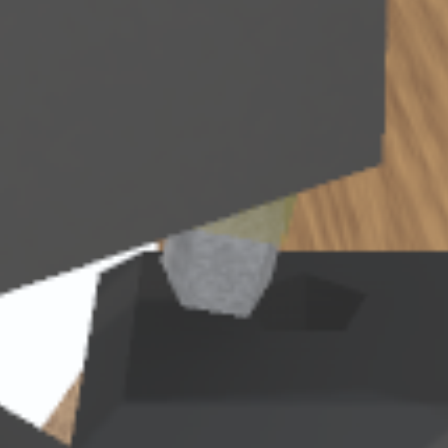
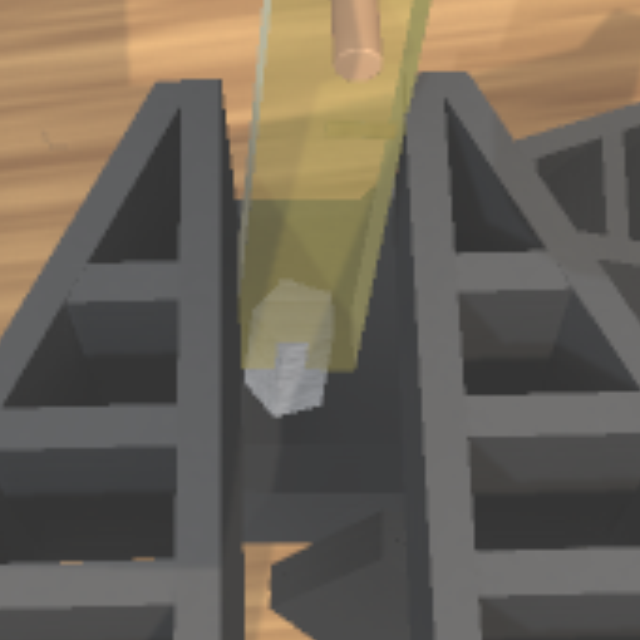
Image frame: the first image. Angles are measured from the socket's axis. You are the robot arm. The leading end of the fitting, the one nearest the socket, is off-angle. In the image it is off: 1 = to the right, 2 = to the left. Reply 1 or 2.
2

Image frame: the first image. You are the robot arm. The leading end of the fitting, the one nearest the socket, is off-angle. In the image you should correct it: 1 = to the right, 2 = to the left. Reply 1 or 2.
1

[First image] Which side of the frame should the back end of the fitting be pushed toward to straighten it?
Left

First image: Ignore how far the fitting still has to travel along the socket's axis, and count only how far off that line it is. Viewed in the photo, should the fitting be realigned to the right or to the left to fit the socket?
Right

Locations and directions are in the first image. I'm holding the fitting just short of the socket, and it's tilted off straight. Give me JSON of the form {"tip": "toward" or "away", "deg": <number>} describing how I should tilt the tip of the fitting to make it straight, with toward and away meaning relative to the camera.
{"tip": "toward", "deg": 7}

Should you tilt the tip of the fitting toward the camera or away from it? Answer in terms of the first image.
toward
